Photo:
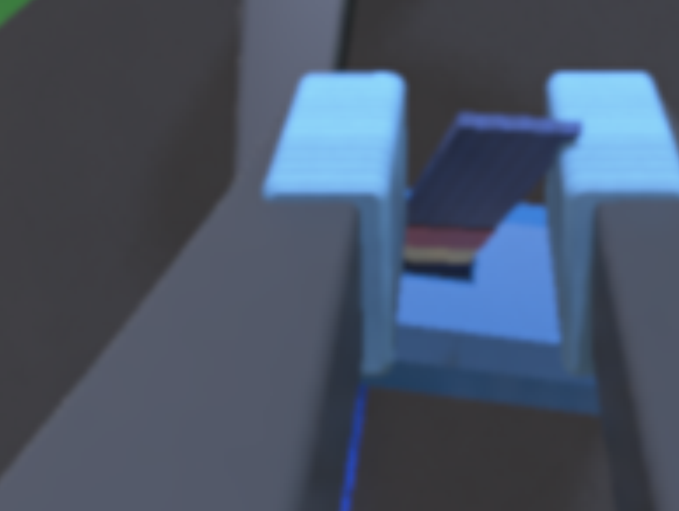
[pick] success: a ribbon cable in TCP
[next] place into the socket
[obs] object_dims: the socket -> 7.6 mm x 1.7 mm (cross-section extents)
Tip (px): [423, 252]
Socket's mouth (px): [425, 265]
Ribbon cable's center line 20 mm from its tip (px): [476, 183]
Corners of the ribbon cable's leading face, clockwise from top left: [377, 242], [469, 247], [469, 262], [377, 258]
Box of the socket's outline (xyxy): [377, 249, 473, 282]
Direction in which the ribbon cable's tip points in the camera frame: [-0.18, 0.41, 0.89]

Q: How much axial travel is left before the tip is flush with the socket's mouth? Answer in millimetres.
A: Can't tell exactly from nearly end-on: roughly 0 to 12 mm. A side view would settle it.
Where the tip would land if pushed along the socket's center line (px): [422, 274]
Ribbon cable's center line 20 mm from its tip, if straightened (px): [426, 172]

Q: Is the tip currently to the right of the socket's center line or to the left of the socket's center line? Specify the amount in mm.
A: 0 mm

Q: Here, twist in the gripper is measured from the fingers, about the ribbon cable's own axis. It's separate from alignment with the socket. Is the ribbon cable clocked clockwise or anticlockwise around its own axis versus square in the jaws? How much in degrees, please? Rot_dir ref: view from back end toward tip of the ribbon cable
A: 0.2° clockwise

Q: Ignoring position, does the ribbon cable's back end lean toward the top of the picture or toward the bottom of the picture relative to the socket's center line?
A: Down

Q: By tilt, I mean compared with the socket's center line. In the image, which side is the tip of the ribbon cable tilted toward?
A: Left

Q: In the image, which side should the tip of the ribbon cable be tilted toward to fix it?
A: Right

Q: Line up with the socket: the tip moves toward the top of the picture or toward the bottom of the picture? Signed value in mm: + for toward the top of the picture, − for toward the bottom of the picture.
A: 1

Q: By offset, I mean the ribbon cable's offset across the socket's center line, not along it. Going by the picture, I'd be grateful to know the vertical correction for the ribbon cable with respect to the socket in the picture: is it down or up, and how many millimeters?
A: Up, 1 mm

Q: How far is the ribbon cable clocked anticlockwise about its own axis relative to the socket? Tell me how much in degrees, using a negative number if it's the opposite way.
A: 6.6
